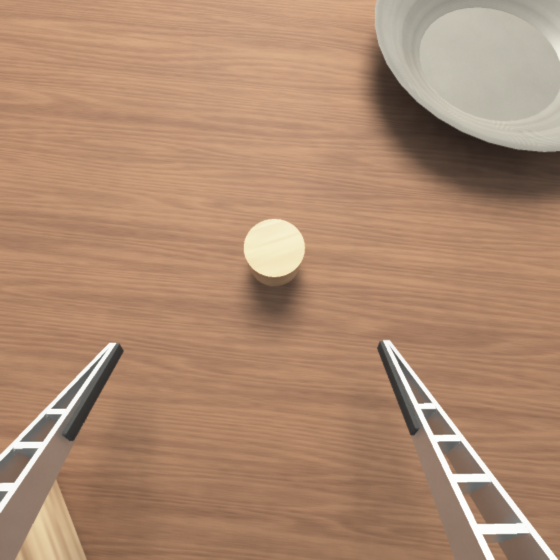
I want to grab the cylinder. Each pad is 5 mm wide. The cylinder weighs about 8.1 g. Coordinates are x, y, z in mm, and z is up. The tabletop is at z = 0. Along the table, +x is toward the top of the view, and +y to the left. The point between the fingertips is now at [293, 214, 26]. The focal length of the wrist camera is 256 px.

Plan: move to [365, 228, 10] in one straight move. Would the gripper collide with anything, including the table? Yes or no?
No
